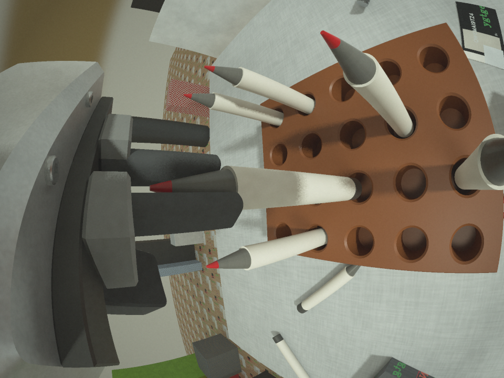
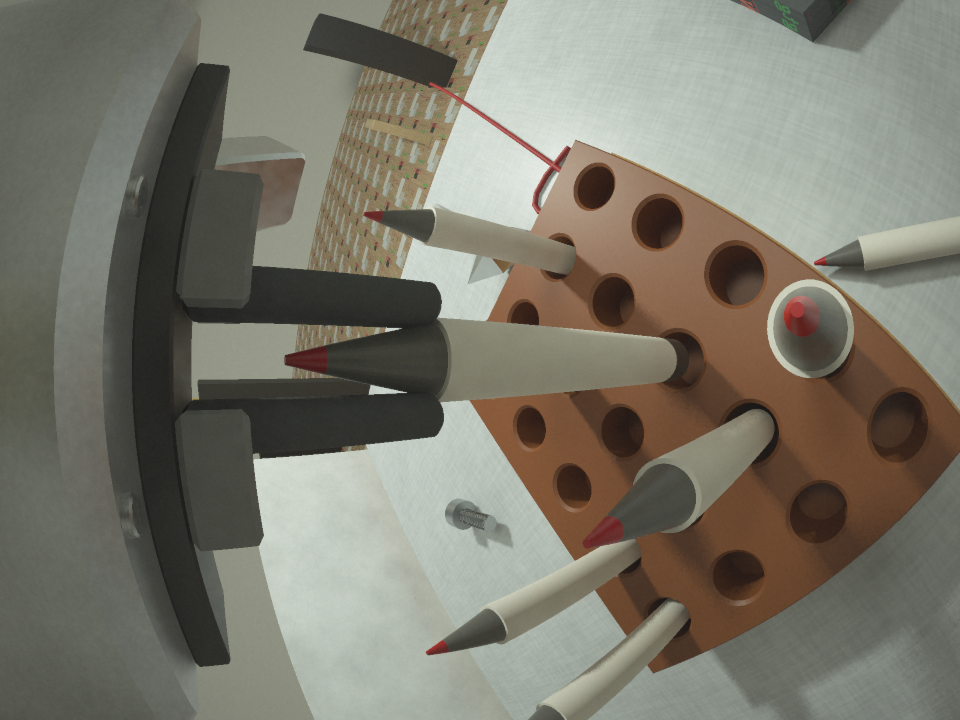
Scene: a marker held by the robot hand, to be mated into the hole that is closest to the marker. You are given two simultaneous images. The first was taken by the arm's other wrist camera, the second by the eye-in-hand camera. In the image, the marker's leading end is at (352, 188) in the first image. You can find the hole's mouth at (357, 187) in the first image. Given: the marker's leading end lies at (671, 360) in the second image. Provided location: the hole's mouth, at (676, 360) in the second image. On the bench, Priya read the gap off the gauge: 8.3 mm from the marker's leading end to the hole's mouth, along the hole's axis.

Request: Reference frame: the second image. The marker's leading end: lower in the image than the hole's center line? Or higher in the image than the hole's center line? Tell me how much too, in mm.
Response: 0 mm
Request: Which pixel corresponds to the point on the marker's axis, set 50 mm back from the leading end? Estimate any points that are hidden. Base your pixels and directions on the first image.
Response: (316, 188)
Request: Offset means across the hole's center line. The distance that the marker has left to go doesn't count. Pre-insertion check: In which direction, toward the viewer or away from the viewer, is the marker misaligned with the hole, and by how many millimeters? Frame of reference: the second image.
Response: Toward the viewer, 1 mm
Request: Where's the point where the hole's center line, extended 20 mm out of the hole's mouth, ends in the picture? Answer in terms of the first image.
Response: (346, 187)
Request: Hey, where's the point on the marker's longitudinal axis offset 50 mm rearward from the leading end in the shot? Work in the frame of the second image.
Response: (601, 360)
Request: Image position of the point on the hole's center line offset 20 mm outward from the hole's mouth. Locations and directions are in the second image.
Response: (656, 360)
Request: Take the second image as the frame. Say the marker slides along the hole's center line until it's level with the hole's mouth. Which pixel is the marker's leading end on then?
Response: (679, 360)
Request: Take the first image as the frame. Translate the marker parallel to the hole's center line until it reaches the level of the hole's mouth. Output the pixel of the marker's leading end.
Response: (356, 188)
